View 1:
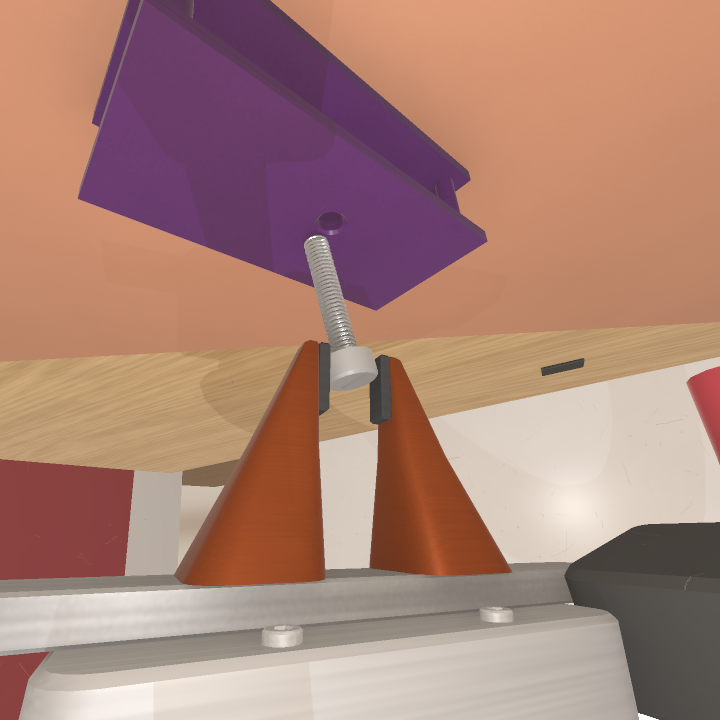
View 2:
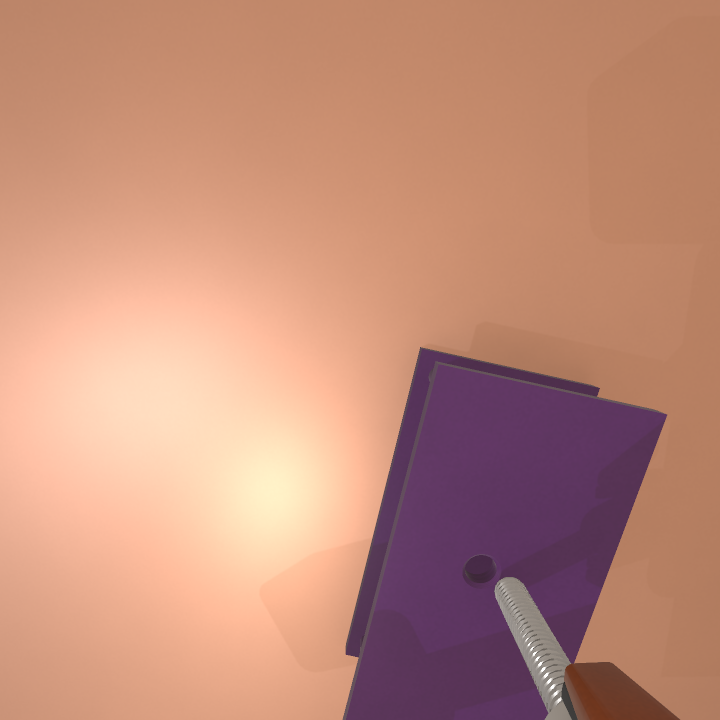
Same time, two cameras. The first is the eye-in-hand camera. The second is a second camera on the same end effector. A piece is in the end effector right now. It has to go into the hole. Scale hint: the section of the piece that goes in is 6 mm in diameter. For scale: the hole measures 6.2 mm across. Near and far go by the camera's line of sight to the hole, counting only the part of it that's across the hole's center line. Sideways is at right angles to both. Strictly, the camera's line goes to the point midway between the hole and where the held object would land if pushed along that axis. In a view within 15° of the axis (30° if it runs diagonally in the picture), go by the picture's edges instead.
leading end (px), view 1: (315, 242)
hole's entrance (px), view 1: (331, 223)
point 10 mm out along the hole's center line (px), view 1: (334, 258)
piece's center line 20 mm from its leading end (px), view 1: (334, 315)
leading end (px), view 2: (509, 591)
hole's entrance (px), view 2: (481, 571)
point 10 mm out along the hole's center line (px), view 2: (498, 609)
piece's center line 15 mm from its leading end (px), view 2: (539, 646)
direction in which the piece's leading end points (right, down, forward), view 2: [0.08, -0.04, 1.00]
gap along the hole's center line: 3 mm
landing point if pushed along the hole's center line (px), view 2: (505, 581)
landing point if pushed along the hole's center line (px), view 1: (315, 234)
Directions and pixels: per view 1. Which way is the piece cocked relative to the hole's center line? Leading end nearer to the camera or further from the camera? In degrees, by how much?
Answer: nearer, 1.4°
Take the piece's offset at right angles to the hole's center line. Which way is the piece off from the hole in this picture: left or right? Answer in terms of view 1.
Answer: left
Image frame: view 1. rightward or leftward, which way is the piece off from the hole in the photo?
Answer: leftward
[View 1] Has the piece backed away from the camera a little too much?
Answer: Yes
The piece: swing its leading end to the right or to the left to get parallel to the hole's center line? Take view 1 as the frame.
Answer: right
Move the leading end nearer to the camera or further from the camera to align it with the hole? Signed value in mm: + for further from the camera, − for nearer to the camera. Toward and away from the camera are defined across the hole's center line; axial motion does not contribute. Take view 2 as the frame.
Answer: -4
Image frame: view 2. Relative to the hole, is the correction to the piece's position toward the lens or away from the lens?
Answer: Toward the lens
